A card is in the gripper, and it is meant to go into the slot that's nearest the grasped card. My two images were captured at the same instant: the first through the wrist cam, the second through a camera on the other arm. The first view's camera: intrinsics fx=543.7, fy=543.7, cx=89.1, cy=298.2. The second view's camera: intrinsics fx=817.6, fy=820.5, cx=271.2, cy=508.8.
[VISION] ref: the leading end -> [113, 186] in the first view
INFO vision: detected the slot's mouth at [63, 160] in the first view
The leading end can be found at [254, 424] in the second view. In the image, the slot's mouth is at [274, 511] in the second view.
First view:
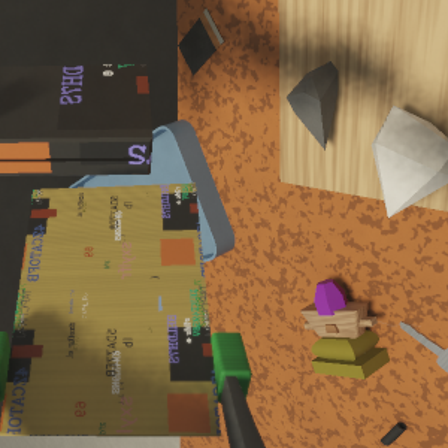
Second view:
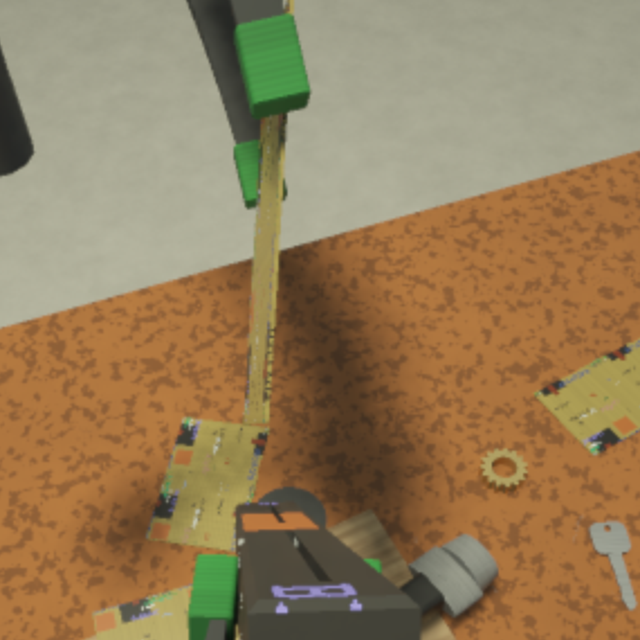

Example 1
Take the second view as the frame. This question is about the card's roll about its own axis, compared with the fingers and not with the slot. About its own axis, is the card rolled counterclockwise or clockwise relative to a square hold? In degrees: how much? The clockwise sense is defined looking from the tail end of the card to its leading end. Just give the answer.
4° counterclockwise

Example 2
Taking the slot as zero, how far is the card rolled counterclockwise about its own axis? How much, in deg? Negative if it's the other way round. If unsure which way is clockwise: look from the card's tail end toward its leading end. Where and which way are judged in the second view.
4

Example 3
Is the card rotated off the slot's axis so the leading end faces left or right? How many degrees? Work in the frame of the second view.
5° left

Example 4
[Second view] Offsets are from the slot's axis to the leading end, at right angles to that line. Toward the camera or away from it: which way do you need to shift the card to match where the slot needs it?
Toward

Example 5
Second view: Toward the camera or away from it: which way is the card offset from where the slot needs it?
Away

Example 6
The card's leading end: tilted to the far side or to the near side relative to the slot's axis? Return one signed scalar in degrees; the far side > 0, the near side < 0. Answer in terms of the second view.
1

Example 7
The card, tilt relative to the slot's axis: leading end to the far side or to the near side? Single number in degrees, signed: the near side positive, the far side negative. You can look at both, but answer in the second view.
-1
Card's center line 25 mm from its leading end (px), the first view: [111, 244]
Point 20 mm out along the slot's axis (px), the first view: [60, 195]
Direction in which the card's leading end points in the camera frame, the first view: [0.04, -0.82, 0.57]
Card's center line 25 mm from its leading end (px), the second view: [260, 317]
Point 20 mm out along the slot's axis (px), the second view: [272, 419]
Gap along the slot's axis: 19.7 mm
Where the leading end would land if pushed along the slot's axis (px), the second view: [256, 506]
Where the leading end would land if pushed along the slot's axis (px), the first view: [112, 151]

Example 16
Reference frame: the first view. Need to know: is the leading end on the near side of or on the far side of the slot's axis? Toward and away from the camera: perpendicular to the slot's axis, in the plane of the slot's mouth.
Near side
